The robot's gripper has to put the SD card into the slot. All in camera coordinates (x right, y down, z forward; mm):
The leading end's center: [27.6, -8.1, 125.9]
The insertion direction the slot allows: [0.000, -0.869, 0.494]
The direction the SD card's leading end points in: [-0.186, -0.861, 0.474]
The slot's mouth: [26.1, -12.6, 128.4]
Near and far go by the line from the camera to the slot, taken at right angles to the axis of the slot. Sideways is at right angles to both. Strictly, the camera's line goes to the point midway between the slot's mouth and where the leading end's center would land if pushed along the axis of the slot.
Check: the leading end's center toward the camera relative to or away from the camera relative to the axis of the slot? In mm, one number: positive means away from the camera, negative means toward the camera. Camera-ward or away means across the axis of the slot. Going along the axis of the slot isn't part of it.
0.4
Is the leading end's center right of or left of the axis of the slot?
right
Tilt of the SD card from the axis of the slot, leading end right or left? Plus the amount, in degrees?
10° left
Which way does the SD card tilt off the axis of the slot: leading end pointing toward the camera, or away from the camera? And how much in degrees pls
3° toward
